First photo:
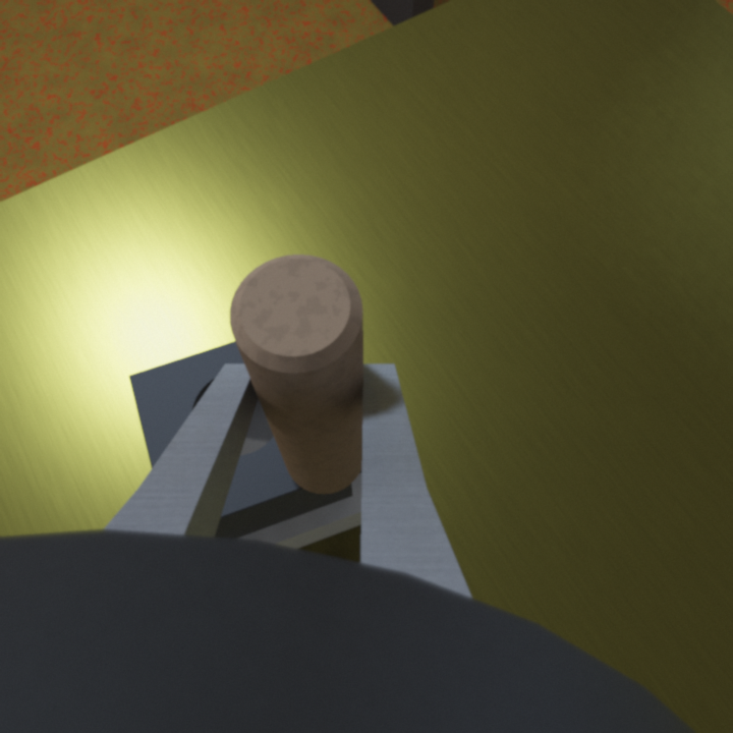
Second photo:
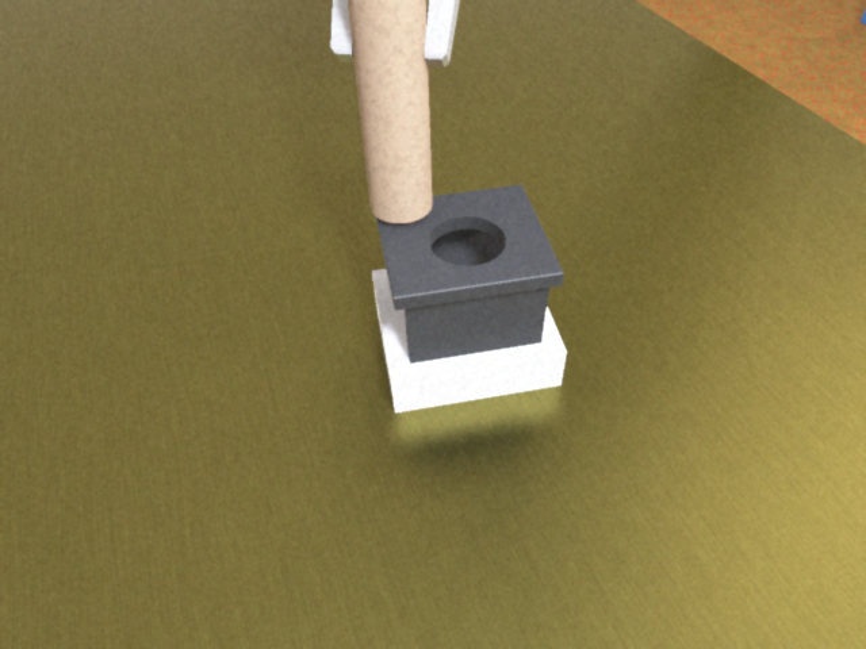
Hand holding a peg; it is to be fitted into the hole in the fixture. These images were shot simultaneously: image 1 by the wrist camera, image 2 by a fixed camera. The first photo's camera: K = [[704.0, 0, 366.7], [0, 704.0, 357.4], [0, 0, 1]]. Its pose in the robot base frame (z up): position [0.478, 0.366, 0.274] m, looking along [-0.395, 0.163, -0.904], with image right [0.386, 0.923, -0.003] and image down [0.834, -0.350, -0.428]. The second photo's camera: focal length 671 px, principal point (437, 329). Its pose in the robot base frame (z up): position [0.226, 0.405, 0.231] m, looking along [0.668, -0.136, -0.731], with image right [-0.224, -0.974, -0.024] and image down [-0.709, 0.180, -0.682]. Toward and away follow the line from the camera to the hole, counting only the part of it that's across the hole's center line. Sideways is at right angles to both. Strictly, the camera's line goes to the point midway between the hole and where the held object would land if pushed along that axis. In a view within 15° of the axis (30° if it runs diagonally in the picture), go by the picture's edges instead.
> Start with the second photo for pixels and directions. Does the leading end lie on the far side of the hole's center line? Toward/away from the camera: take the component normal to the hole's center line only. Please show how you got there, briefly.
The second photo: leading end at (401, 209), hole at (467, 240)
The first photo: leading end at (325, 456), hole at (237, 412)
Let g be the gap along the axis, d the offset away from the second photo's camera, and s the offset to the right in the second photo
s ≈ -22.4 mm
In the second photo it looks 10.8 mm out along the axis: 0.77 g + 0.63 d + 0.04 s = 10.8
In the first photo it looks -21.5 mm out along the axis: 0.4 g - 0.88 d + 0.26 s = -21.5
Solving: g = 0.4 mm, d = 18.0 mm
Final answer: yes

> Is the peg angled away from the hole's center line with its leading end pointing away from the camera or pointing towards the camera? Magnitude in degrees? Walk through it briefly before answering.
If it were straight, the peg would be seen about 53° from end-on
It's seen about 55° from end-on
Its upper end leans 55 - 53 = 2° away from the camera, so its leading end points towards the camera
Final answer: 2 degrees towards

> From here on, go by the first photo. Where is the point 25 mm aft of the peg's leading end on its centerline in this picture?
(319, 428)

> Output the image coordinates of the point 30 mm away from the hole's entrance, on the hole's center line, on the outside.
(216, 368)

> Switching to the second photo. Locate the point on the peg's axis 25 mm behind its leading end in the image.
(397, 146)

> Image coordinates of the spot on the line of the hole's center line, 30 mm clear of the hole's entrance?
(468, 164)

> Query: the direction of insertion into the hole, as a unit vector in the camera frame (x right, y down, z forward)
[0.02, 0.68, 0.73]

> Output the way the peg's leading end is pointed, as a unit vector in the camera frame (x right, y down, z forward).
[0.02, 0.70, 0.71]

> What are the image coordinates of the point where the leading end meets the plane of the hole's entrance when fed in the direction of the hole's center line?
(401, 210)

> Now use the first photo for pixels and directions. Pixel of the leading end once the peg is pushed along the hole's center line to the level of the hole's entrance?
(325, 456)

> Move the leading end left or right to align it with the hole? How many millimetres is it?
19.1 mm left
